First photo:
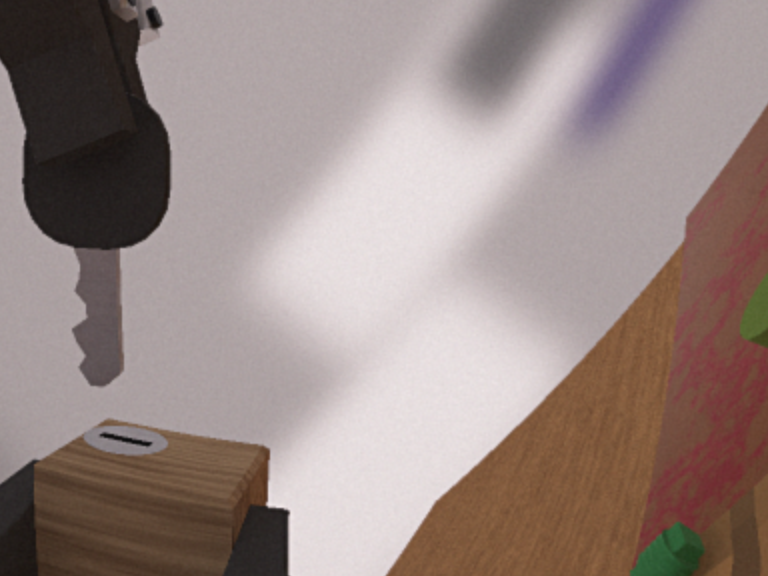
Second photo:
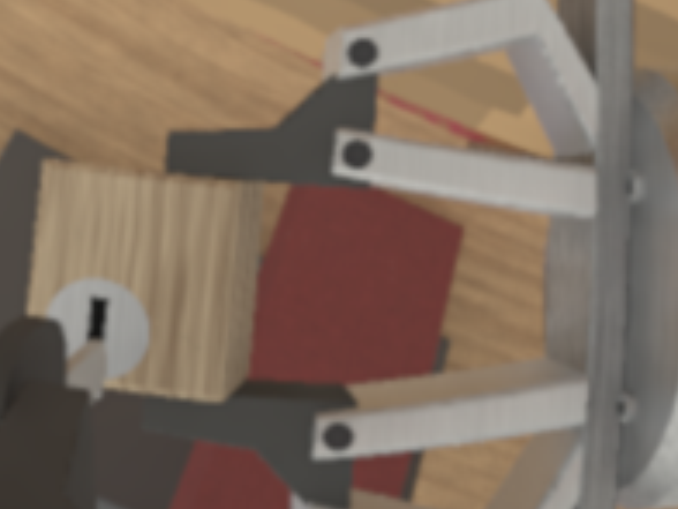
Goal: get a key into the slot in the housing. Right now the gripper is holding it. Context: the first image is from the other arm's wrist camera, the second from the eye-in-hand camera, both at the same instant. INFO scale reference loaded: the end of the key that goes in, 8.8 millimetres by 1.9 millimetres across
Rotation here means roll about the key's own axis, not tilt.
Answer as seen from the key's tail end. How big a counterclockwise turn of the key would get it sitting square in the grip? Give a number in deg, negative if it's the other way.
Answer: 0.1
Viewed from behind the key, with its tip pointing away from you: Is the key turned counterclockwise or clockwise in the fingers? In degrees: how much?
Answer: Clockwise, 0.1 deg
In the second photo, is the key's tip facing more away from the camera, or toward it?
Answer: Away
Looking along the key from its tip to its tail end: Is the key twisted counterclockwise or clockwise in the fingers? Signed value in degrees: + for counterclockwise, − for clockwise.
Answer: 0.1
